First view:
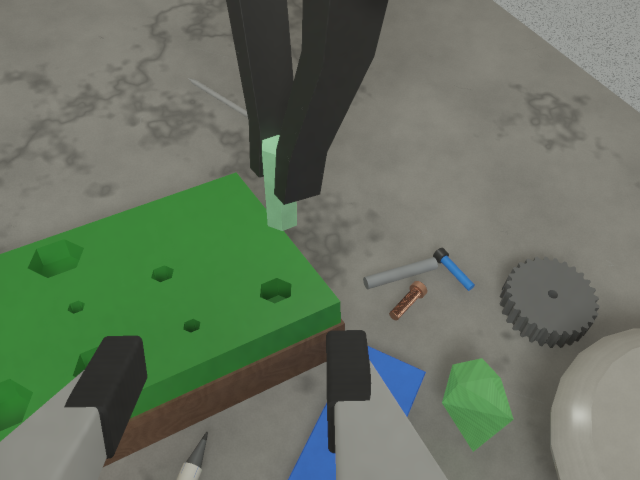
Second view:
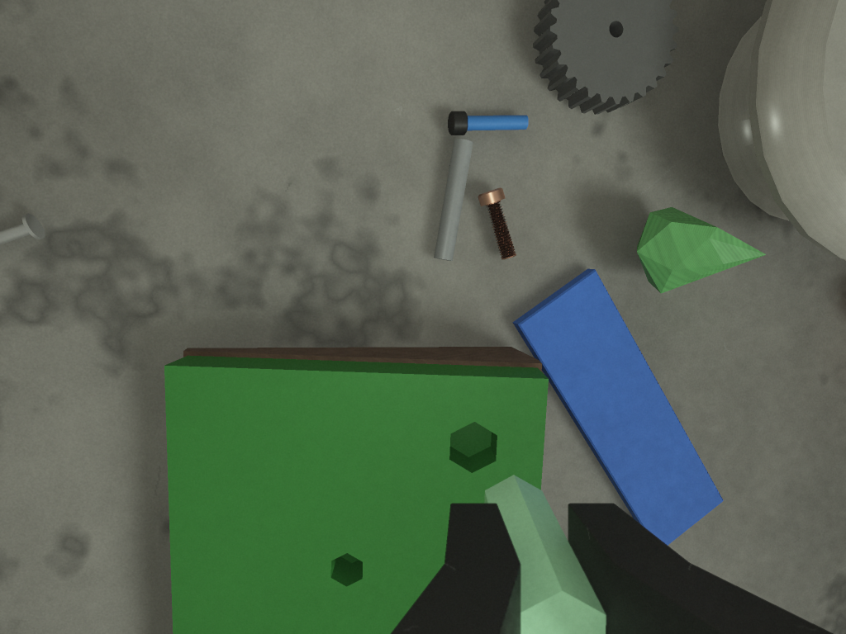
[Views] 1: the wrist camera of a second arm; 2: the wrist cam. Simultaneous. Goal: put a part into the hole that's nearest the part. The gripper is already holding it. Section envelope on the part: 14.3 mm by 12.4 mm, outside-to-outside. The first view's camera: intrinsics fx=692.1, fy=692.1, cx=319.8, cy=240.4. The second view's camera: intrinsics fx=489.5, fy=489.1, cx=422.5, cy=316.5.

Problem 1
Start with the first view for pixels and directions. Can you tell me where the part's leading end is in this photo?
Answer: x=282, y=220
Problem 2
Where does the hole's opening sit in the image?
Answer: x=275, y=290
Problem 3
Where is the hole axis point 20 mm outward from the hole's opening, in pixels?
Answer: x=272, y=259
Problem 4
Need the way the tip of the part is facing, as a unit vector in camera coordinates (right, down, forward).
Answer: [0.01, 0.75, 0.66]
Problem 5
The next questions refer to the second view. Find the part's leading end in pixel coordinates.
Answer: x=513, y=506
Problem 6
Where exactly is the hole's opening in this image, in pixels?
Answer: x=473, y=447
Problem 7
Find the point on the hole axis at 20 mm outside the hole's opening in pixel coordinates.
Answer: x=480, y=476
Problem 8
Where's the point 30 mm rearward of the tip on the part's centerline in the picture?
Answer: x=546, y=599
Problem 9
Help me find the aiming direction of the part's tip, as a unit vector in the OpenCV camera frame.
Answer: [0.01, -0.10, 0.99]
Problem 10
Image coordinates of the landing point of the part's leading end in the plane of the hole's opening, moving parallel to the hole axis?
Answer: x=487, y=433
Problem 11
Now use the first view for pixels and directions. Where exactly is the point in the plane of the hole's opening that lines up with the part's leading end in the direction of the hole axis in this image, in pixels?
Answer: x=288, y=291
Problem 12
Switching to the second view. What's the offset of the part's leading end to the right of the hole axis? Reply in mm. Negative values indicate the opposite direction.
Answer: 5.4
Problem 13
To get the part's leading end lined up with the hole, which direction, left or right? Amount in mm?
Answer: left, 5.4 mm
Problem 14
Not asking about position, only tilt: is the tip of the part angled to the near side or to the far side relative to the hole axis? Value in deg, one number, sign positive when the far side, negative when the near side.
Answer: 1
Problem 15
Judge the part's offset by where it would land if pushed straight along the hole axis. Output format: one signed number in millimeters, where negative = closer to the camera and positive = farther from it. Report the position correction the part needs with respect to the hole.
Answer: 3.3
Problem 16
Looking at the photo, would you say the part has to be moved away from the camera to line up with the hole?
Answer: Yes
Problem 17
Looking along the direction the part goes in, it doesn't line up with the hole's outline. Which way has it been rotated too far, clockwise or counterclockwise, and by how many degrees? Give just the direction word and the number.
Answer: counterclockwise 2
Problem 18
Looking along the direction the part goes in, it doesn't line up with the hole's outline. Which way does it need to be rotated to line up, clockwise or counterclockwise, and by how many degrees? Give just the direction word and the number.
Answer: clockwise 2
